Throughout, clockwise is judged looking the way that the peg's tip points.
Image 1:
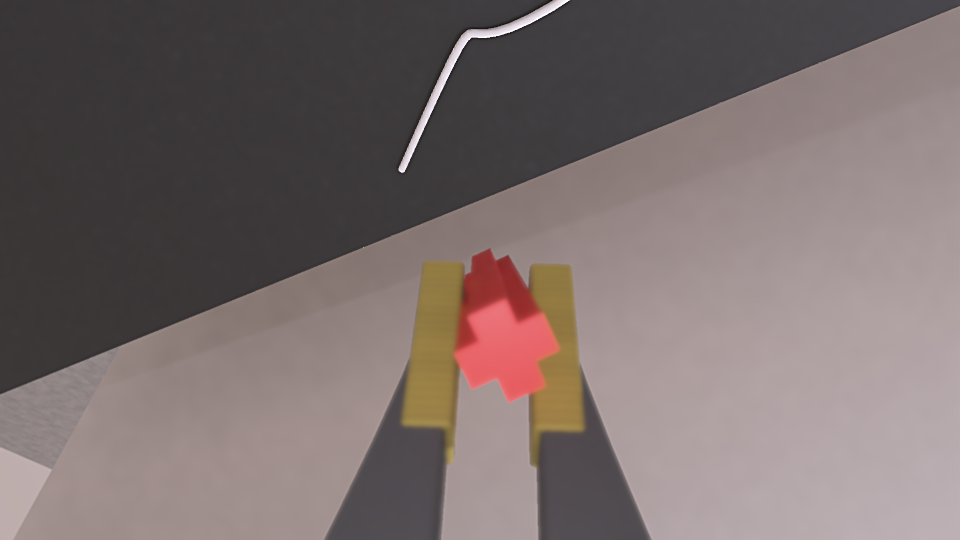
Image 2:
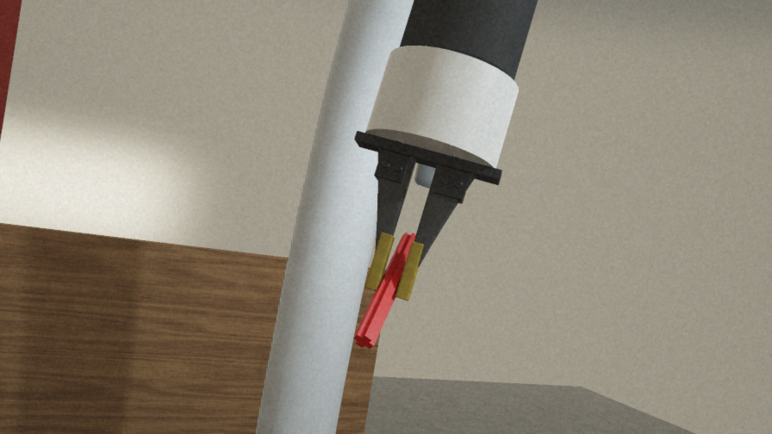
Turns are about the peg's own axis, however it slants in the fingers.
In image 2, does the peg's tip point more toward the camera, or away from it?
Toward
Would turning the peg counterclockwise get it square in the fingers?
No
